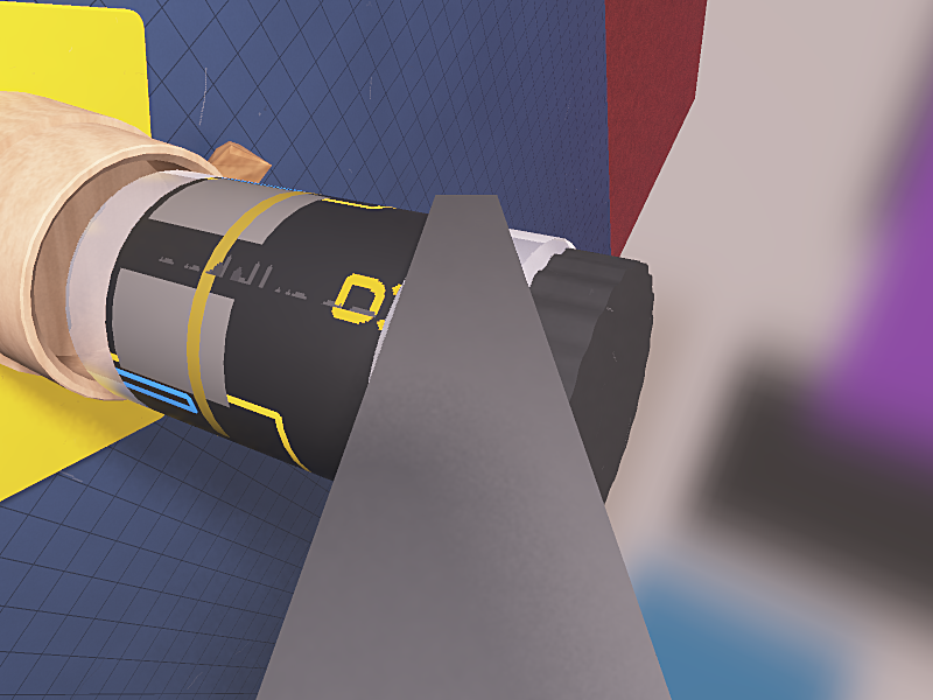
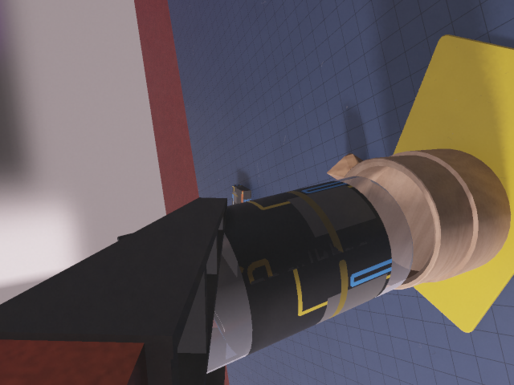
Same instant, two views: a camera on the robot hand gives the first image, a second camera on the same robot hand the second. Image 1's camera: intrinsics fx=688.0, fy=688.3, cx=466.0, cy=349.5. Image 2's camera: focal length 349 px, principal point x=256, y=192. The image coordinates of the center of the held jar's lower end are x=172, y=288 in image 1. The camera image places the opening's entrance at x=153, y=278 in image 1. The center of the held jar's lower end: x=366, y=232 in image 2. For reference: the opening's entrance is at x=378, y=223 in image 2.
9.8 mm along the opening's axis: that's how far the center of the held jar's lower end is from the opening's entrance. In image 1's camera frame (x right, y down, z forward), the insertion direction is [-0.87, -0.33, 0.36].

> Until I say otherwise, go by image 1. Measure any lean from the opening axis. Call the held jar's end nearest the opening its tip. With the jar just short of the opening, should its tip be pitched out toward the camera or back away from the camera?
Out toward the camera

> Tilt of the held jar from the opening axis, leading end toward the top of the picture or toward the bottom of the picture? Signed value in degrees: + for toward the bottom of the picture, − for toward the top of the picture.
5

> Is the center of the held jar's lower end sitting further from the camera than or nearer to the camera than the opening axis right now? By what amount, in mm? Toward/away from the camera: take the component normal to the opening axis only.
Nearer, 3.0 mm

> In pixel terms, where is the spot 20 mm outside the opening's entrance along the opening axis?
x=214, y=303

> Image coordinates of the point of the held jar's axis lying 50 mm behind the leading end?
x=346, y=338

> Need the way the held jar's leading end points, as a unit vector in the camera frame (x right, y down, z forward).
[-0.88, -0.24, 0.42]

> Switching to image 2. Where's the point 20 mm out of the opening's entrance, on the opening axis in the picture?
x=347, y=230

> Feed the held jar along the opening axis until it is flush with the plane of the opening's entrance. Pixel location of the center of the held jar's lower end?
x=381, y=229

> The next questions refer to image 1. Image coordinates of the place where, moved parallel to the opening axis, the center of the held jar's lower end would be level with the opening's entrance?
x=143, y=276
